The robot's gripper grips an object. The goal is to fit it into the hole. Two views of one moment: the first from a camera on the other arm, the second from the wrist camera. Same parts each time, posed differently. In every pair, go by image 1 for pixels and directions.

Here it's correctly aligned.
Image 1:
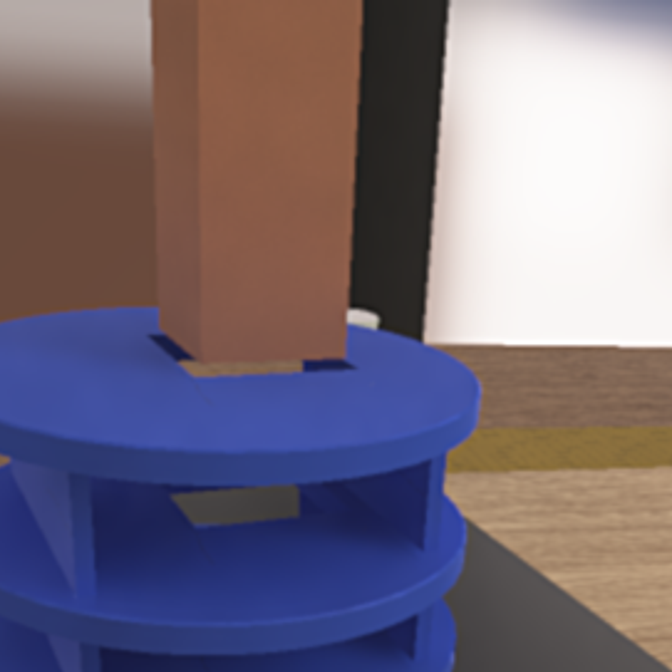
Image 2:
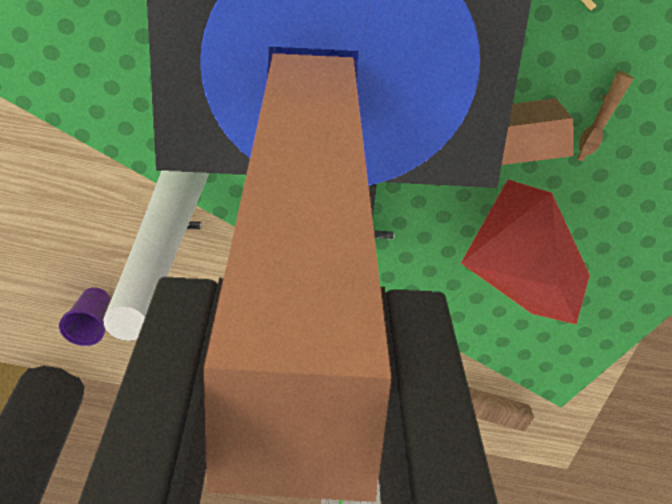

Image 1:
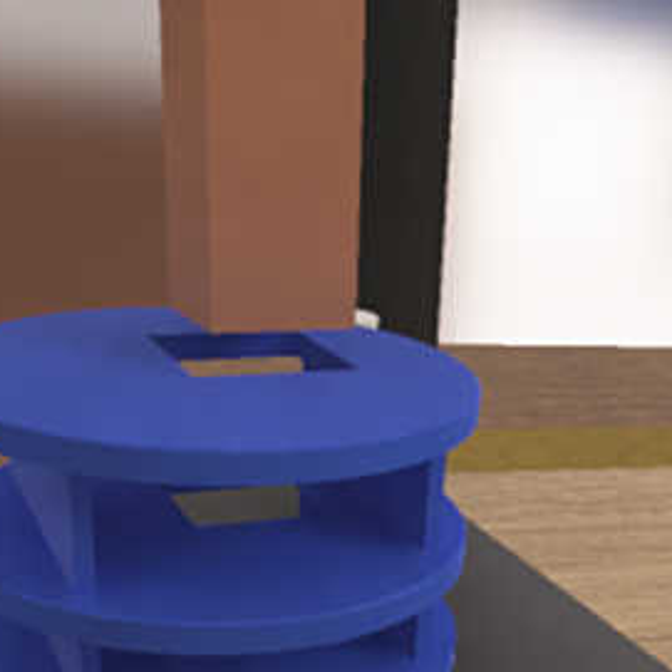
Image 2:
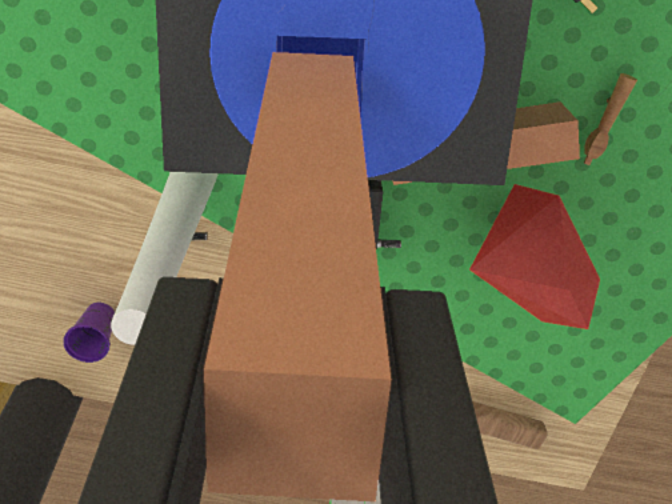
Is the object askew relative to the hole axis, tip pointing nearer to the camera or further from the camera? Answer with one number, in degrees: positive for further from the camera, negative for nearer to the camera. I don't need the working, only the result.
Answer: -3

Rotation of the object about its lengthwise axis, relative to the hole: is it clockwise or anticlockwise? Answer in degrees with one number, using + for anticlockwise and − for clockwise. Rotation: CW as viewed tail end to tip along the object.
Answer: -1

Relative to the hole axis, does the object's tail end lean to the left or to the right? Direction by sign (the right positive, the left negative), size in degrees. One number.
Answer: -1

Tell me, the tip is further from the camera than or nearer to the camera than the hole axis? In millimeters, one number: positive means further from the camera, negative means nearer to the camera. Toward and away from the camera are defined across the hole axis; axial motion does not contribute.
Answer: 2.8
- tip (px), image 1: (260, 317)
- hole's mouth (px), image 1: (250, 351)

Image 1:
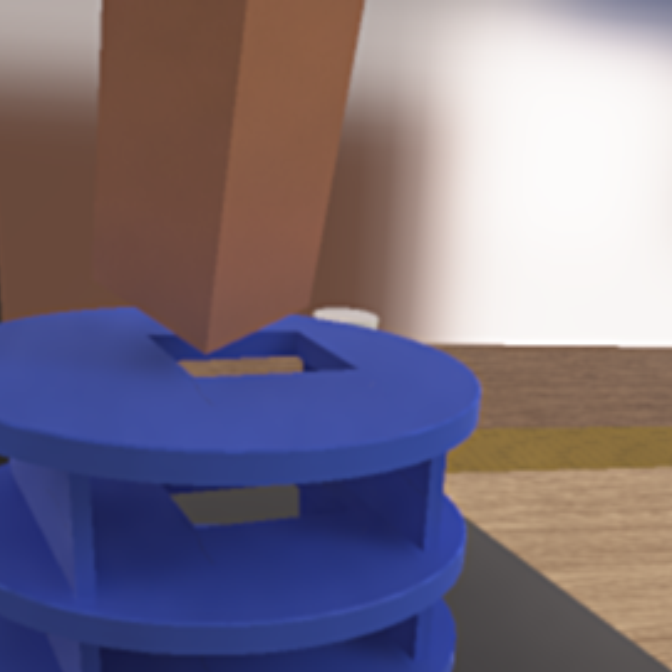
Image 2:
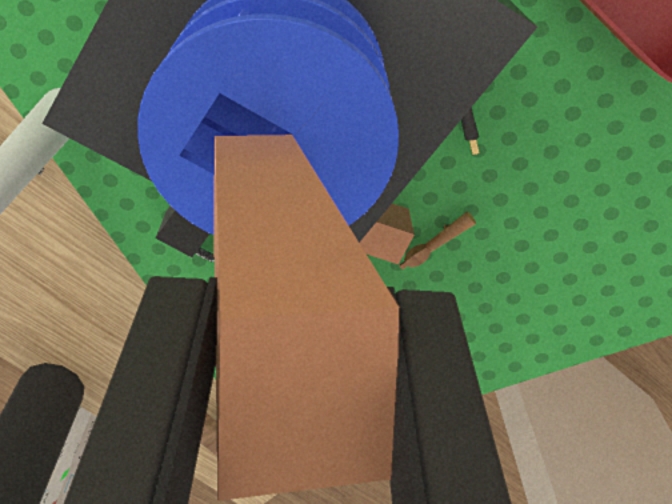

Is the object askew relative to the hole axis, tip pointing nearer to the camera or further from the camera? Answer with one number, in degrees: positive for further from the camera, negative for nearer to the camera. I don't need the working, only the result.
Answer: 20

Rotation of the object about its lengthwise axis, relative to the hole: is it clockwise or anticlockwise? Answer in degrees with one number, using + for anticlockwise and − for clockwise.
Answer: 30

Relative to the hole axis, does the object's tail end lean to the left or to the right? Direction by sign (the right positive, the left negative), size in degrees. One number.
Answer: 6

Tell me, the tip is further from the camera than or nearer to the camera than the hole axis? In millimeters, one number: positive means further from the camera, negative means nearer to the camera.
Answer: -2.9
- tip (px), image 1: (203, 293)
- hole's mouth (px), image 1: (250, 351)

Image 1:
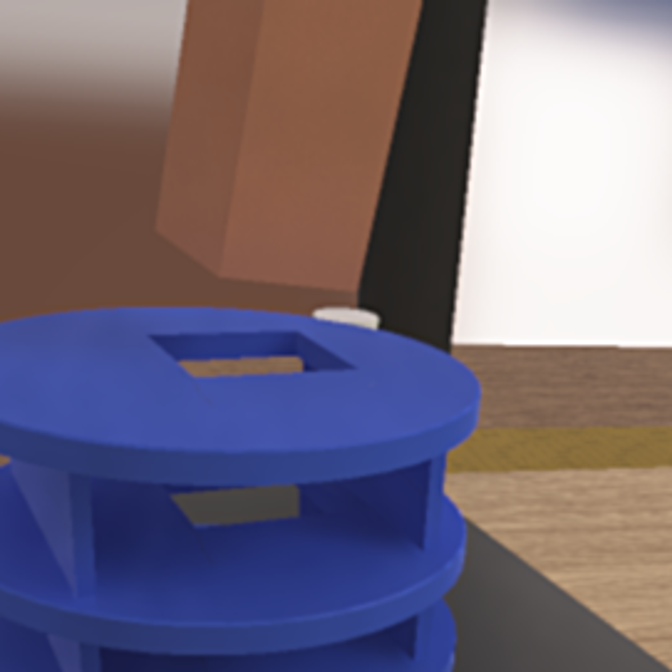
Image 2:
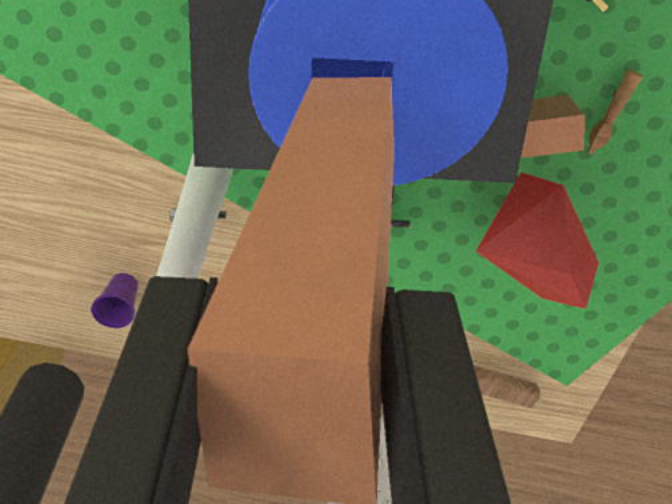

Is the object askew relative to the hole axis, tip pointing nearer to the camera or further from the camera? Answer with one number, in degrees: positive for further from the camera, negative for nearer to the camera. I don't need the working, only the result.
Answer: 3

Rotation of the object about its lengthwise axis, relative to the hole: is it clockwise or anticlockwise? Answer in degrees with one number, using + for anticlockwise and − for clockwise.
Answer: 7

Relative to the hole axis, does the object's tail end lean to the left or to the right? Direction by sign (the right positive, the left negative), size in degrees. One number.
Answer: 10

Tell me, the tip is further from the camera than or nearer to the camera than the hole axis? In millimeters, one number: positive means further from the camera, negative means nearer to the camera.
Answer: -2.2
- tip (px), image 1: (255, 260)
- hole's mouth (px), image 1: (250, 351)

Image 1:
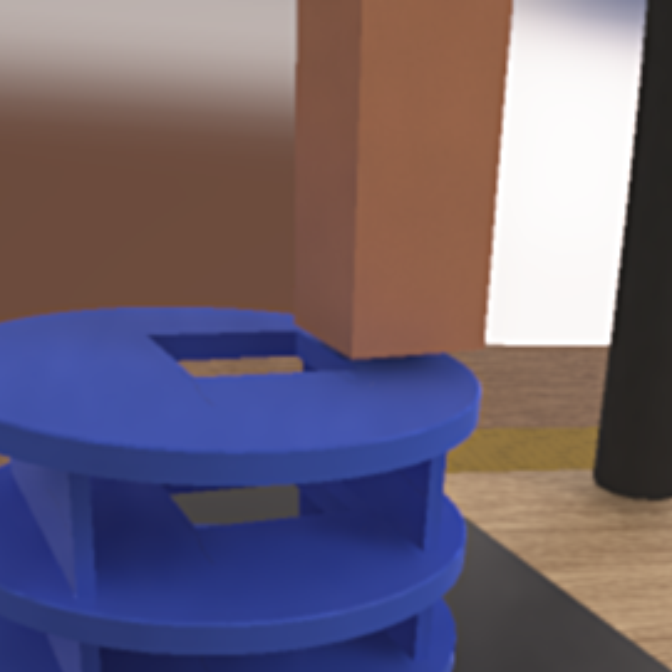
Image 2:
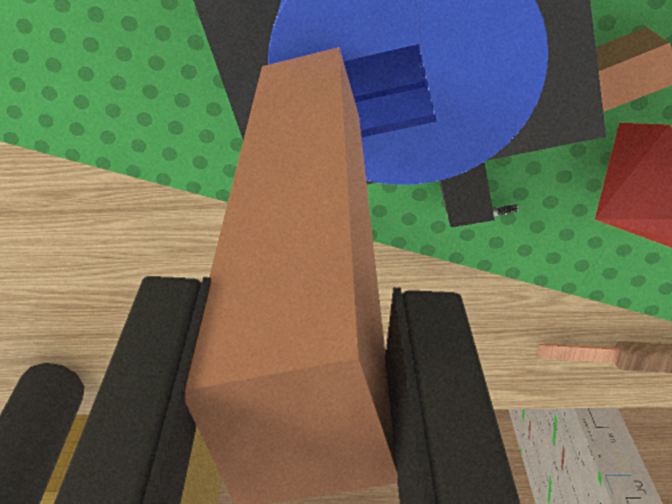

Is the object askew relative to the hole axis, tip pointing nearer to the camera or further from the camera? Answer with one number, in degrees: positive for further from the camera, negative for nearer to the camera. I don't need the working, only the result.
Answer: 0

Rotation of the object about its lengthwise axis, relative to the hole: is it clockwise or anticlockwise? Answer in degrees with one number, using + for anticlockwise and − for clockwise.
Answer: 0

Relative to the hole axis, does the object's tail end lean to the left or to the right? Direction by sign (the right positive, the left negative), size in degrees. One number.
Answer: -1

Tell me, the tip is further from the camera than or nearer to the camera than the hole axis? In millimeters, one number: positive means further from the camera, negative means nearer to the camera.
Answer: 1.4
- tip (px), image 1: (387, 336)
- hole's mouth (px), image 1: (250, 351)
